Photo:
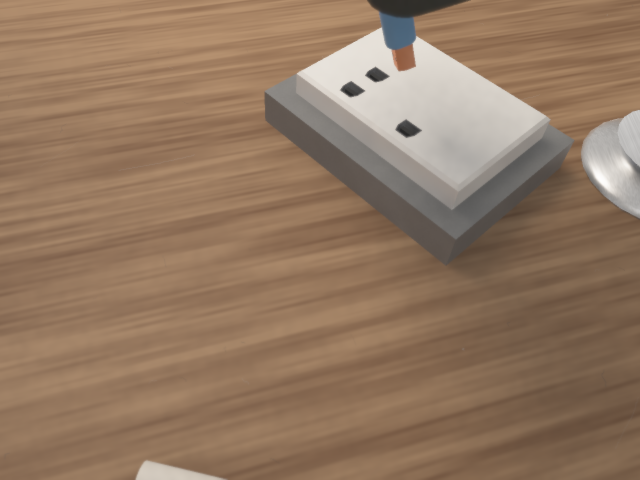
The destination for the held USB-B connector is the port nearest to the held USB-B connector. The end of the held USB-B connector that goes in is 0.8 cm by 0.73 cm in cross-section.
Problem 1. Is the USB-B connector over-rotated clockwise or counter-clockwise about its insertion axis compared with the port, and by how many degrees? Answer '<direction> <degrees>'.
clockwise 28

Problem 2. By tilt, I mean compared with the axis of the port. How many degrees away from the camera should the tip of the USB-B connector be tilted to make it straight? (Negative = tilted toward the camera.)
-4°

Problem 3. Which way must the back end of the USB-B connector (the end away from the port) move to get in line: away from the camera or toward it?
Away from the camera

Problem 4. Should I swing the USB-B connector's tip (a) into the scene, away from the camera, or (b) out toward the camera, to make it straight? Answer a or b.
b

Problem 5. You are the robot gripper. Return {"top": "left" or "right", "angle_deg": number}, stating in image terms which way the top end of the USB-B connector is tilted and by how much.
{"top": "left", "angle_deg": 16}

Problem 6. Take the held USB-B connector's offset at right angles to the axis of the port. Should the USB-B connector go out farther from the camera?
No

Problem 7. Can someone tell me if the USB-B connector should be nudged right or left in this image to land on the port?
It should be nudged right.
